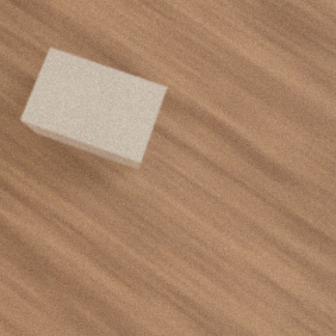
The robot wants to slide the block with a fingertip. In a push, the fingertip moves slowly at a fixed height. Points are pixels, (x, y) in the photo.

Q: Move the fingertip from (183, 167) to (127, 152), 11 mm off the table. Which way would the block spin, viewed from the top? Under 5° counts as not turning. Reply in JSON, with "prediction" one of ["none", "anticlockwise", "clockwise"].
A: {"prediction": "clockwise"}
